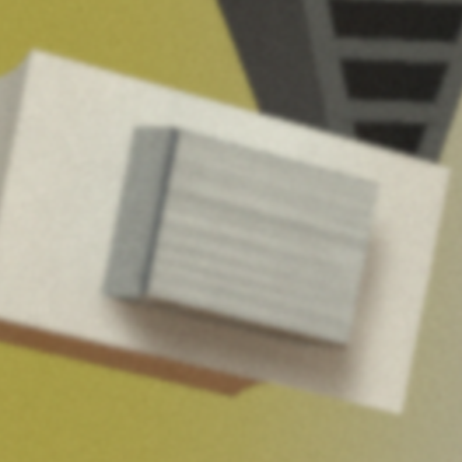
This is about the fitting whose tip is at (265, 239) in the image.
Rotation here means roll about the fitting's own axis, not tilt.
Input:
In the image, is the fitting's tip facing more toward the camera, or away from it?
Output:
toward
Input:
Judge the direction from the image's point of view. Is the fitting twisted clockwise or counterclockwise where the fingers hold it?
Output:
clockwise
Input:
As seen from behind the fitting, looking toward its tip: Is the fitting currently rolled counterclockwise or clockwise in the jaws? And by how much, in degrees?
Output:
counterclockwise, 12°
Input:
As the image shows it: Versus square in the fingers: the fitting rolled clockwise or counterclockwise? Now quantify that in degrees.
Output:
clockwise, 12°
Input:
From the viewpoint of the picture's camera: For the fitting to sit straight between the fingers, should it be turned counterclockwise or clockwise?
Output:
counterclockwise
